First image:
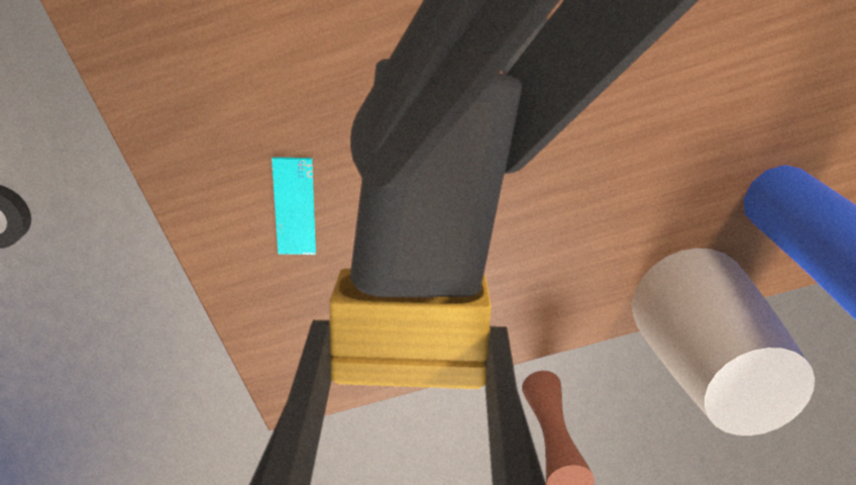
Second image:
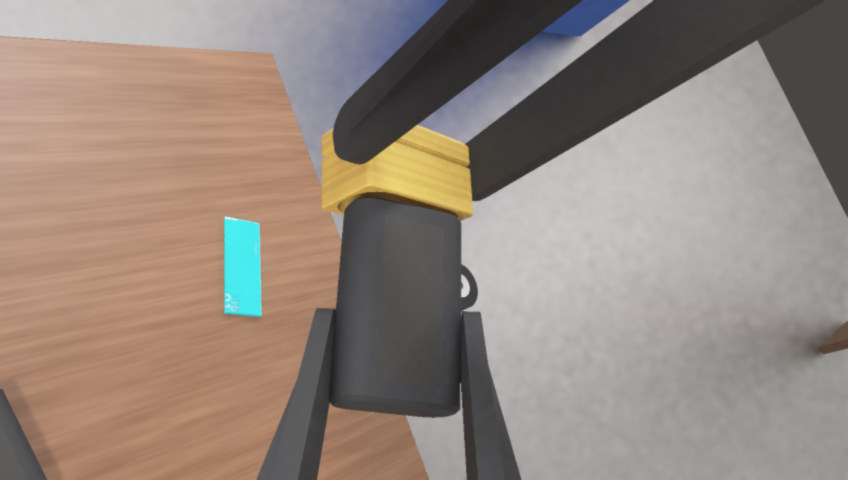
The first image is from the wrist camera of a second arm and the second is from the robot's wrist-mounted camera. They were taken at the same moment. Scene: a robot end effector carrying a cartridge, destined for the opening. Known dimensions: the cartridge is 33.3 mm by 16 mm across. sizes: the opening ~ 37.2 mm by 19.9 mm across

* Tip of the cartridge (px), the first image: x=415, y=284
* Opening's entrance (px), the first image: x=411, y=286
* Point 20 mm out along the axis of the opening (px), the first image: x=413, y=212
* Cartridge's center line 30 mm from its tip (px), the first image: x=434, y=170
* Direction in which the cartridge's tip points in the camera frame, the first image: [-0.15, 0.92, 0.36]
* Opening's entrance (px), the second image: x=399, y=212
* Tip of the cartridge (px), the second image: x=403, y=215
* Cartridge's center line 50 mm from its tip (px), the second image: x=395, y=395
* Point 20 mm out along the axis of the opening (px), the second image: x=402, y=280
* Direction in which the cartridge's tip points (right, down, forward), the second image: [0.03, -0.92, 0.40]
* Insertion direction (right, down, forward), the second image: [-0.05, -0.95, 0.31]
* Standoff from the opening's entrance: 2 mm
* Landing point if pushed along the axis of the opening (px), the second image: x=403, y=208
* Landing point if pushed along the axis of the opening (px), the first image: x=415, y=291
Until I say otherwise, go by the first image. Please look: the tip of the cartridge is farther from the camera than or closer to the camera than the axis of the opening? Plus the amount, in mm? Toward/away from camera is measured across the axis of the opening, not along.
Closer, 3 mm
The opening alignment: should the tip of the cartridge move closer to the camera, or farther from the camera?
Farther
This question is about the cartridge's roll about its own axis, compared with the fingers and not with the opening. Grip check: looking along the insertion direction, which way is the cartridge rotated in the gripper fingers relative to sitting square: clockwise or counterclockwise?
Clockwise
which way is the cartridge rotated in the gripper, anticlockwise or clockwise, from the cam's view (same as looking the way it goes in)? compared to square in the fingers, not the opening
clockwise
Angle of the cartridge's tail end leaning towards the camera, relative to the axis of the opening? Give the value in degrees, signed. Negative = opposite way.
1
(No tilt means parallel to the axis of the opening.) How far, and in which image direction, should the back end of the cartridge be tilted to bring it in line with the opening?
7° to the left
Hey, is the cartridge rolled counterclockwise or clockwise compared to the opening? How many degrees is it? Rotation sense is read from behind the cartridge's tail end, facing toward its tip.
Counterclockwise, 17°
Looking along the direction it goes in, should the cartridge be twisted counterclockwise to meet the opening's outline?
No.
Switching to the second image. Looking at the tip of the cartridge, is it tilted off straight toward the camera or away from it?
Away
